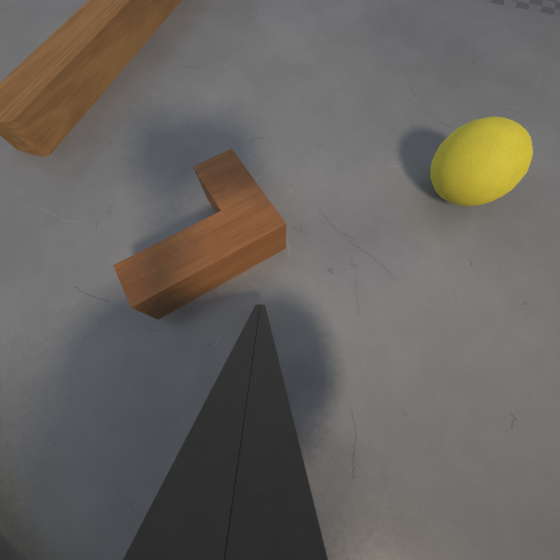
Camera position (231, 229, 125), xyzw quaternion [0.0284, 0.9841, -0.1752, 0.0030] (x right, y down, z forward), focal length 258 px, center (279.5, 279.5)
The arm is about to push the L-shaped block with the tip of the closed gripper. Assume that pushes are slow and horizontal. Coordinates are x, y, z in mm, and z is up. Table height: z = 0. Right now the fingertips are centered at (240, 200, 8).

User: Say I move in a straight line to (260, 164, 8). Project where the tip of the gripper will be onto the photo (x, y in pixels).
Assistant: (220, 243)

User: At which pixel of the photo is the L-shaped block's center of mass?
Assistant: (216, 236)

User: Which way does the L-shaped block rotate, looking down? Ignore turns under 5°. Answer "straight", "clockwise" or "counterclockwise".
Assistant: straight
